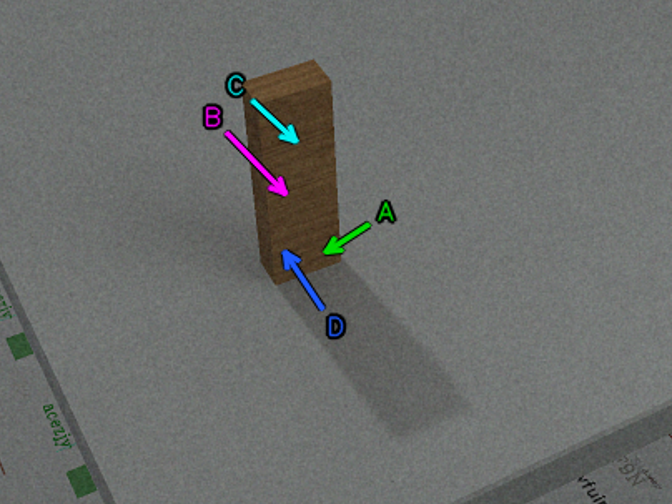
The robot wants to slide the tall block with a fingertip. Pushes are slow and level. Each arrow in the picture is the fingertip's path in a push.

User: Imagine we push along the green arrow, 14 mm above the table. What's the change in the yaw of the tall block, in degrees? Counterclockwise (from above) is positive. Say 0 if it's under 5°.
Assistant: -36
